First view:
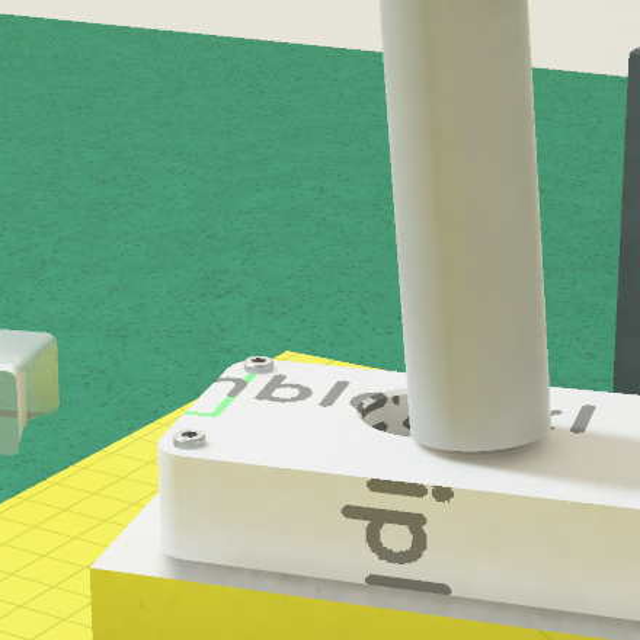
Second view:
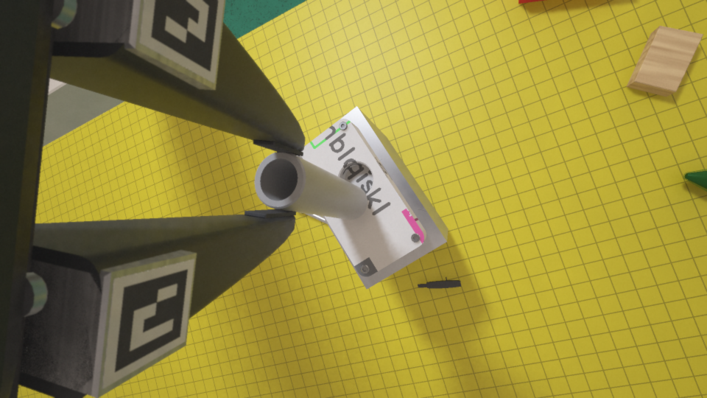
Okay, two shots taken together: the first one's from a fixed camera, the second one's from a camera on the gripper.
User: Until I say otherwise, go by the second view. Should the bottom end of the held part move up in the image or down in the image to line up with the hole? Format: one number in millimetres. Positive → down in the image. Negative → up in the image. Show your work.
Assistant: Tip at (350, 202), hole at (355, 179)
Gap along the axis ≈ 1.9 mm
Pushed straight in, it lands at (351, 202)
Its miss has a component of 22.7 px down in the image
Scale that way ≈ 1.54 px/mm
Offset = 22.7 / 1.54 = 14.7 mm
=> -14.7
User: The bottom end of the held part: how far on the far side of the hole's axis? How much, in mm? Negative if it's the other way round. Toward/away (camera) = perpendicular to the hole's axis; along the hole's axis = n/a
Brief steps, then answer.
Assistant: The second view: tip at (350, 202), hole at (355, 179)
The first view: tip at (480, 429), hole at (429, 412)
Let g be the gap along the axis, d the offset away from the second view's camera, and s the offset downward in the second view
s ≈ 14.8 mm
In the second view it looks -0.4 mm out along the axis: 0.29 g + 0.95 d - 0.12 s = -0.4
In the first view it looks -2.6 mm out along the axis: 0.94 g - 0.21 d - 0.28 s = -2.6
Solving: g = 1.8 mm, d = 0.9 mm
=> 0.9
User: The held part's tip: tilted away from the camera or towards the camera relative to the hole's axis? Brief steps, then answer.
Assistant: Tip at (350, 202)
50 mm back along its center line: (318, 192)
If it were straight, that would be at (320, 202)
The difference has a component of 3.1 px away from the camera
At about 1.86 px/mm, that's 3.1 / 1.86 = 1.7 mm
Its back end leans asin(1.7 / 50) = 2° that way, so its tip points towards the camera
=> Towards
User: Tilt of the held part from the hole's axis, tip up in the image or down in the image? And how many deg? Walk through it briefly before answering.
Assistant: Tip at (350, 202)
50 mm back along its center line: (318, 192)
If it were straight, that would be at (320, 202)
The difference has a component of 9.5 px up in the image
At about 2.01 px/mm, that's 9.5 / 2.01 = 4.7 mm
Its back end leans asin(4.7 / 50) = 5° that way, so its tip points down in the image
=> 5 degrees down
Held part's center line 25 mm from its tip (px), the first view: (470, 281)
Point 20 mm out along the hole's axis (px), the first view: (431, 299)
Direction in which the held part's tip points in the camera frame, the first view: [0.11, 0.96, 0.26]
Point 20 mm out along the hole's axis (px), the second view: (345, 177)
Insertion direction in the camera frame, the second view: [0.29, 0.01, 0.96]
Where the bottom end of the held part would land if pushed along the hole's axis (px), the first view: (480, 439)
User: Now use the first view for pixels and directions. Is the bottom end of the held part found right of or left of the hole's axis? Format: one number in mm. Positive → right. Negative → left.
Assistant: 8.4
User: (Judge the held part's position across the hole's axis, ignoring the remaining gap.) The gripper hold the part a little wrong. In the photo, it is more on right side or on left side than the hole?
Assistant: Right side
